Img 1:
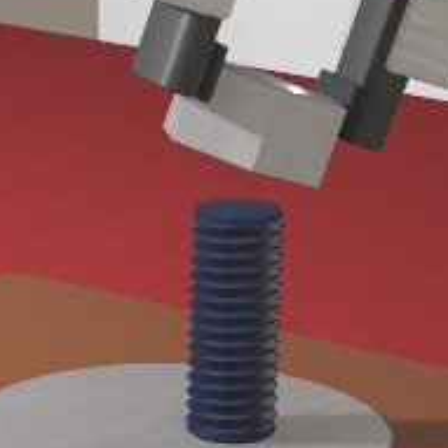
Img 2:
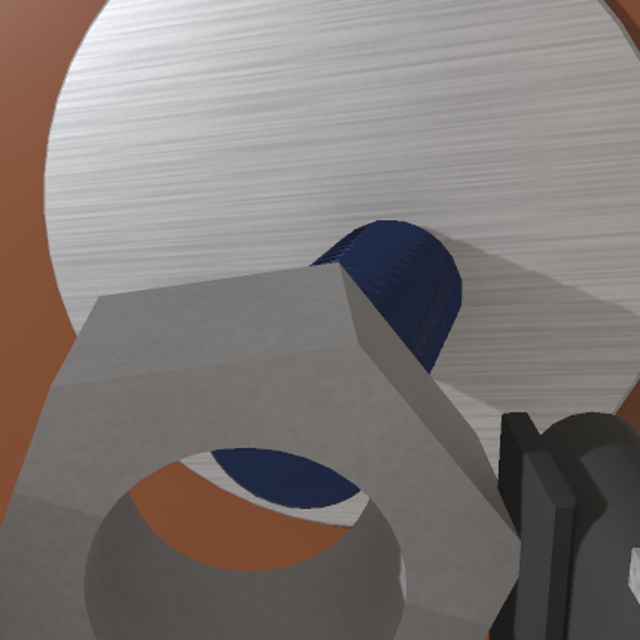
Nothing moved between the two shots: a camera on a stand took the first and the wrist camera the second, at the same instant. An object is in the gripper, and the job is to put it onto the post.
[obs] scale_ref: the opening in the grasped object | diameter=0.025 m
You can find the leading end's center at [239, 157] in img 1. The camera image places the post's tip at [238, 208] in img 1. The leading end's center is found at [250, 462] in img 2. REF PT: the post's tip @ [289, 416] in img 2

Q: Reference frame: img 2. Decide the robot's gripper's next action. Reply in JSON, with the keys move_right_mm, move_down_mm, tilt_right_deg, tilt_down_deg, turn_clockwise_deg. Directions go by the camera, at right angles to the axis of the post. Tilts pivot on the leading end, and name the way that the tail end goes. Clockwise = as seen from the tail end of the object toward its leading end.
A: {"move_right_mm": 0.0, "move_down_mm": 0.3, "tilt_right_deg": -18, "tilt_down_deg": -3, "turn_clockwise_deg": 0}
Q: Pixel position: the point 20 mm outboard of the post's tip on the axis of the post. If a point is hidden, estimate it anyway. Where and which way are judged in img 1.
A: [241, 129]
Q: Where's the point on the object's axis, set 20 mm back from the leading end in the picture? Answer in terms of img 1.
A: [266, 81]
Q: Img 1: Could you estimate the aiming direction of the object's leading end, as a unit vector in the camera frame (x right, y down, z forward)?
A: [-0.32, 0.92, 0.22]
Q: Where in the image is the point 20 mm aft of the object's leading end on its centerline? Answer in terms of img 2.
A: [245, 588]
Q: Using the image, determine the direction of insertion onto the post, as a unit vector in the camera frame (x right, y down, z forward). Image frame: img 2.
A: [0.30, -0.24, 0.92]
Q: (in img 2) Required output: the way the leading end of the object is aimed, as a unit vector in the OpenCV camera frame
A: [-0.02, -0.31, 0.95]
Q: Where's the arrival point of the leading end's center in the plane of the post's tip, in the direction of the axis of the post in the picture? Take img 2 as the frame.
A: [289, 414]
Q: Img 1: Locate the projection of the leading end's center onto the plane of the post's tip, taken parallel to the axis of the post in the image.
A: [237, 208]
